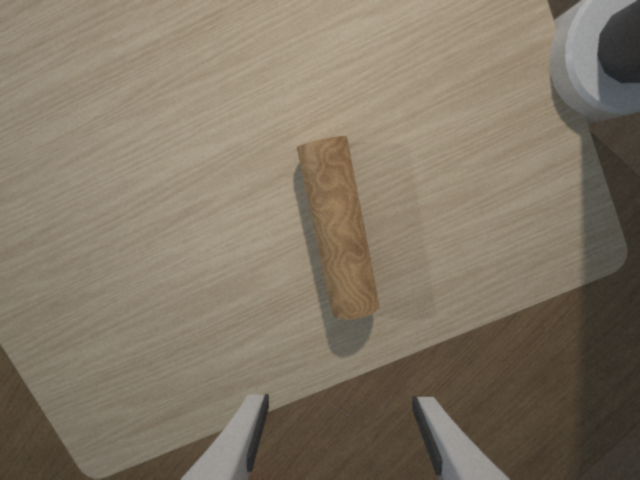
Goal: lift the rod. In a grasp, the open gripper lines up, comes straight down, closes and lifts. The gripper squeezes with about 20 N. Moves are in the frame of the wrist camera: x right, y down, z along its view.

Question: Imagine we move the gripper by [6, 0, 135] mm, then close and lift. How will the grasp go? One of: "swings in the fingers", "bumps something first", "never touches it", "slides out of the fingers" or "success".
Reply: never touches it

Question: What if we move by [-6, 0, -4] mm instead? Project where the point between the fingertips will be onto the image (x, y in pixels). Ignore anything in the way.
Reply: [326, 406]

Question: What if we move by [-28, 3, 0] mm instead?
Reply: [267, 408]

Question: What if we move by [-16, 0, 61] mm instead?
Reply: [305, 351]

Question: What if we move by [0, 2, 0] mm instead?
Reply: [340, 407]

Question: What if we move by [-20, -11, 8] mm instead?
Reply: [292, 365]

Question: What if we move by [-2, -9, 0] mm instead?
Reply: [335, 377]

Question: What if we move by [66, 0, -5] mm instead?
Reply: [513, 407]
